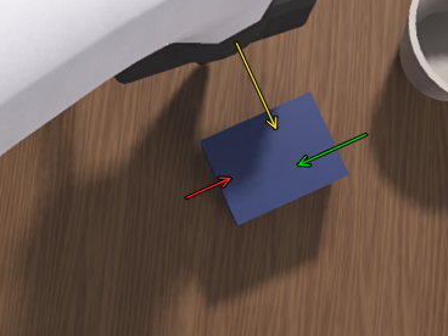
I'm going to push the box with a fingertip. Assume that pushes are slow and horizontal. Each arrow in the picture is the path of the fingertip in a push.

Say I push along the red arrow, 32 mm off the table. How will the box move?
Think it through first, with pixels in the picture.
The push goes from (186, 198) to (229, 178).
In the picture, it goes mostly right.
The center of mass is at (270, 161).
The push's line passes through the center of mass.
Pushing right, through the center of mass, slides it with almost no turn.
Answer: It slides along with almost no turn.
